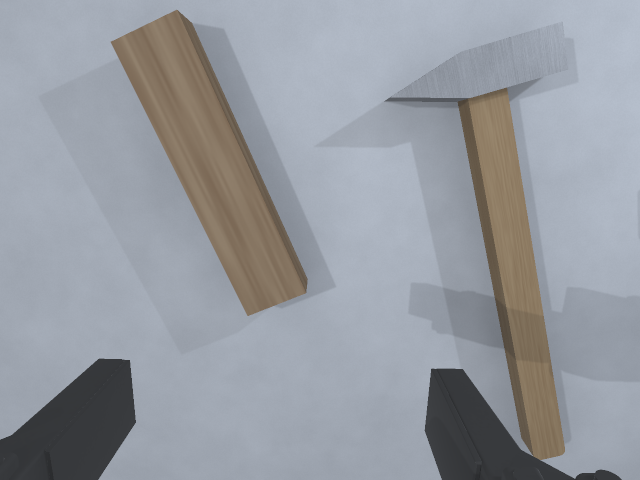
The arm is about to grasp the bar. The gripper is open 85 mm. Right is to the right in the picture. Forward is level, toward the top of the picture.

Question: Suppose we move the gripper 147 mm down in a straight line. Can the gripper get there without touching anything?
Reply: No.
